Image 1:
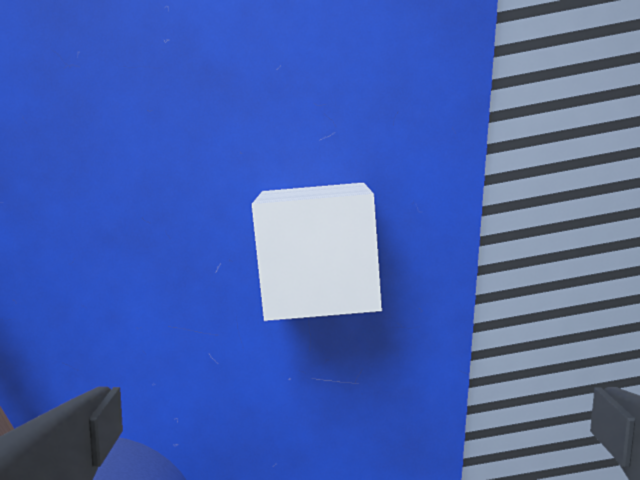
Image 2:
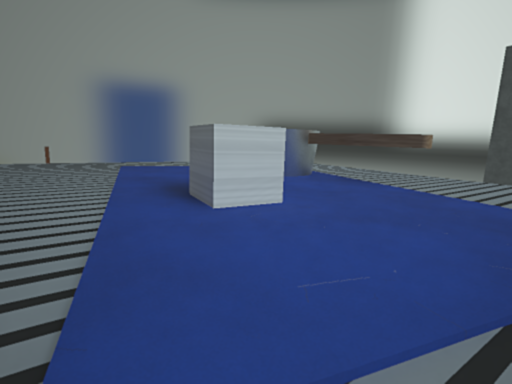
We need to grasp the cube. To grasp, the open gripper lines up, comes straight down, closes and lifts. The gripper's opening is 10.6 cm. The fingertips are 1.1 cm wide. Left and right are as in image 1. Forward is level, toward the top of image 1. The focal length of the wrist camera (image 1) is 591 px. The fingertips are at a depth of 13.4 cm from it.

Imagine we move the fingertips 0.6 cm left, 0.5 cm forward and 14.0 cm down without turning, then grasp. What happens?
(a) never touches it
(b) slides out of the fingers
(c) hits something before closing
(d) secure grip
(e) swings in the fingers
a

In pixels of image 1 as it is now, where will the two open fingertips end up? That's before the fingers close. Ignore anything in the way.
[205, 255] and [437, 255]

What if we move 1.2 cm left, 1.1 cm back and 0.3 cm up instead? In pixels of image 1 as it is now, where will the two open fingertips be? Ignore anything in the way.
[67, 460] and [541, 460]

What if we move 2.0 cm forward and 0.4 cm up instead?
[110, 327] and [608, 329]

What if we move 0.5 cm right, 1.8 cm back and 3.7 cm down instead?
[184, 407] and [545, 408]

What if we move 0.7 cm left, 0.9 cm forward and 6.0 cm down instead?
[159, 294] and [487, 295]

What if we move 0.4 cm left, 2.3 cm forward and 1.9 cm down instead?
[124, 287] and [547, 289]

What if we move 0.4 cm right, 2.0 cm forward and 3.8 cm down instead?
[174, 279] and [549, 280]

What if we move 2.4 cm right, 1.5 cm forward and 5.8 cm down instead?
[255, 278] and [588, 279]

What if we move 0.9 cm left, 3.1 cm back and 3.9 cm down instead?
[139, 445] and [492, 445]
